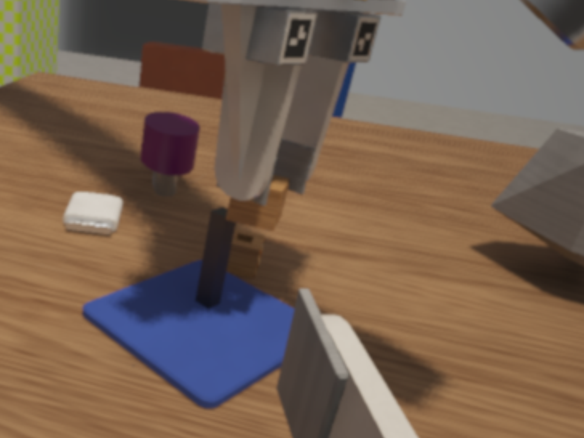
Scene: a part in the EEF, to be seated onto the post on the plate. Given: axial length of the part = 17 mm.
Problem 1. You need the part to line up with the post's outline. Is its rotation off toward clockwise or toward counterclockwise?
It's off toward counterclockwise.
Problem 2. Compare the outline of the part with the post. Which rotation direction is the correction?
Clockwise
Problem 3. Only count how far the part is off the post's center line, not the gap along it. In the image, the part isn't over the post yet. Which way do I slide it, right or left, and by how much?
Left, 12 mm
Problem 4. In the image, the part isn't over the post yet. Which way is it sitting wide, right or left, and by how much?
Right, 12 mm
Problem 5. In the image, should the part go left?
Yes
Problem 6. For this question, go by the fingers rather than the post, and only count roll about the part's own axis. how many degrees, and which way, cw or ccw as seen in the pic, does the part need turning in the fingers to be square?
24.6° cw
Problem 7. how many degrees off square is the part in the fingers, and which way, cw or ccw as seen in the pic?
24.6° ccw
